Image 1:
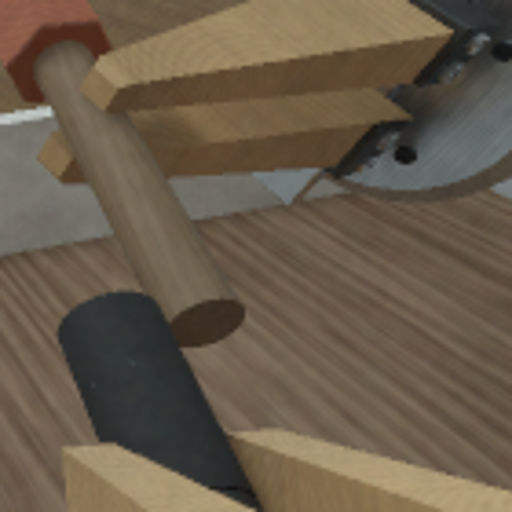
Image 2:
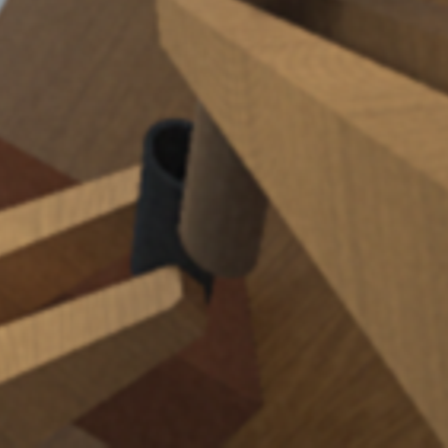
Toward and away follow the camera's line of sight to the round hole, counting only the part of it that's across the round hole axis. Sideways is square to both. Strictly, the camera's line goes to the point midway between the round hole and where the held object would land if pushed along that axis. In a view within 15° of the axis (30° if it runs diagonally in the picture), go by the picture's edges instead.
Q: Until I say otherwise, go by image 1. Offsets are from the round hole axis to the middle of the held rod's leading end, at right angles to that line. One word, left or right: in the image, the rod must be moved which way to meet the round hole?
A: left
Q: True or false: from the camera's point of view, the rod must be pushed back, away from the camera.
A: False
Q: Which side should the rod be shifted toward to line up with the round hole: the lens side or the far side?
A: the lens side
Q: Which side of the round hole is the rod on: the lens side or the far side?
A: the far side
